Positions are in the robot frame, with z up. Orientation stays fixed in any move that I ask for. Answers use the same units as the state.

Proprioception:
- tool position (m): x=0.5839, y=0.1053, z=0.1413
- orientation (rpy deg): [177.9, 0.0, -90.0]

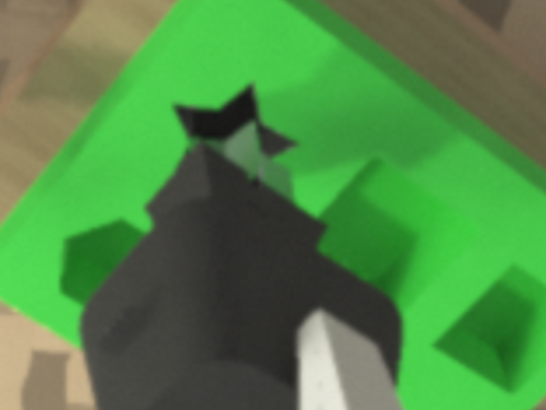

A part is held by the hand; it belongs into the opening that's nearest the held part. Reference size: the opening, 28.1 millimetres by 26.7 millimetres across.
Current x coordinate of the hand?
0.5839 m
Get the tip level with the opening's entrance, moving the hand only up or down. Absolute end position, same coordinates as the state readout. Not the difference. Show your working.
Now at x=0.5839, y=0.1053, z=0.1413
Move by x=0.0000, y=0.0000, z=-0.0101
x: 0.5839 + 0.0000 = 0.5839
y: 0.1053 + 0.0000 = 0.1053
z: 0.1413 - 0.0101 = 0.1312
=> x=0.5839, y=0.1053, z=0.1312
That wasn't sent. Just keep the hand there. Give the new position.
x=0.5839, y=0.1053, z=0.1413
